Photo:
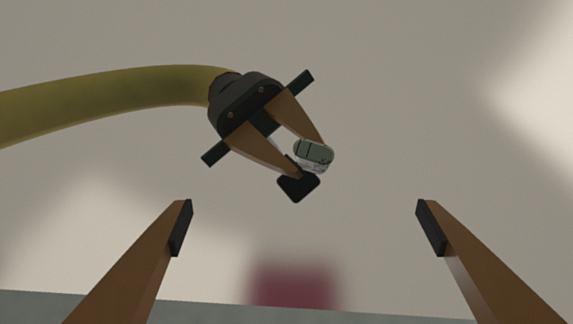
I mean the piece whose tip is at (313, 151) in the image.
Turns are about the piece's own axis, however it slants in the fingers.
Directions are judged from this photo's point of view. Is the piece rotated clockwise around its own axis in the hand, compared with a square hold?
no
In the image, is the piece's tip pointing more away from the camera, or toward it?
toward
